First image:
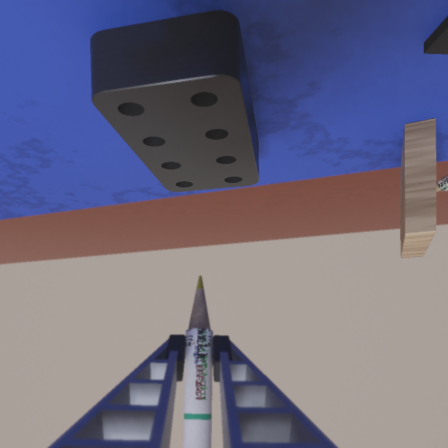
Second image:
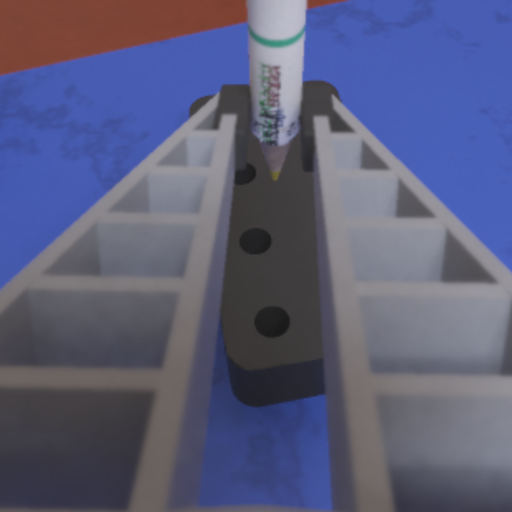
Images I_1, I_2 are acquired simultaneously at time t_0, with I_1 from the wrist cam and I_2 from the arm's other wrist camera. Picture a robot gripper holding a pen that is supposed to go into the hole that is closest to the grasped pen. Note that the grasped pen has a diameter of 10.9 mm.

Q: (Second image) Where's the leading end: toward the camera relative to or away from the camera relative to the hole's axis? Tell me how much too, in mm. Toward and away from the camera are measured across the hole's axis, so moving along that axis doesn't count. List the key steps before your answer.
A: The second image: leading end at (274, 178), hole at (272, 321)
The first image: leading end at (200, 275), hole at (204, 99)
Let g be the gap along the axis, d the offset away from the second image's camera, and s the offset to the right in the second image
s ≈ 2.7 mm
In the second image it looks 34.1 mm out along the axis: 0.52 g + 0.85 d - 0.01 s = 34.1
In the first image it looks 62.5 mm out along the axis: 0.88 g + 0.47 d + 0.02 s = 62.5
Solving: g = 73.5 mm, d = -4.8 mm
So: toward, 4.8 mm

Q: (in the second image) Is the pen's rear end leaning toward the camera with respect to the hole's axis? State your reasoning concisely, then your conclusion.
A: If it were straight, the pen would be seen about 41° from end-on
It's seen about 31° from end-on
Its rear end leans 41 - 31 = 10° toward the camera, so its leading end points away from the camera
So: yes

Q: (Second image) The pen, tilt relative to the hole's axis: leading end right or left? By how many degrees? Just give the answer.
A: left, 2°

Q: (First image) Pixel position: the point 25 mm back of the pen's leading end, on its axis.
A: (199, 336)

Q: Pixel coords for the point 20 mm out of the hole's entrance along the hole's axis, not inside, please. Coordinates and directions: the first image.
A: (205, 148)

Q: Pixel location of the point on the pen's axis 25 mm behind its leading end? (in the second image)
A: (275, 119)

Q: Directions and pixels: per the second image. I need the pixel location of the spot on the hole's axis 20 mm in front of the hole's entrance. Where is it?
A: (270, 285)

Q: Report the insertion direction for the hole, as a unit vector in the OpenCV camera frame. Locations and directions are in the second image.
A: [0.03, 0.73, 0.69]

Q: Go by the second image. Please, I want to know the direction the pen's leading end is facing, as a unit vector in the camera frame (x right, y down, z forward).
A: [-0.01, 0.60, 0.80]

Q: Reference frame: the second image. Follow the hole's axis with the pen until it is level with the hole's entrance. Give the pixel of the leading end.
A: (281, 334)

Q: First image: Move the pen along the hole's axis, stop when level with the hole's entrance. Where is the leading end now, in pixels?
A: (196, 93)

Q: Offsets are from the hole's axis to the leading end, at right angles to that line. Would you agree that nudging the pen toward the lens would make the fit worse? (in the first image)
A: Yes

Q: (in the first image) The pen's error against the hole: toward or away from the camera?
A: Toward

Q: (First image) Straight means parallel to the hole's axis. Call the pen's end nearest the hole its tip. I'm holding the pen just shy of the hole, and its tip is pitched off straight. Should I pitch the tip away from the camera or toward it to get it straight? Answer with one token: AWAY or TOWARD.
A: TOWARD

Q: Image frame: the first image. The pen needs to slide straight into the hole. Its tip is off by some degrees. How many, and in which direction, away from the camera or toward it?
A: 10 degrees, away from the camera.

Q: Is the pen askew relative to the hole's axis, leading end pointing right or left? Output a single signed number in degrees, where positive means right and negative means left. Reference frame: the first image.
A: +2

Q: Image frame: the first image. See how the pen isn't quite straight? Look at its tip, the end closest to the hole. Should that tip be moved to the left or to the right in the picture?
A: Left
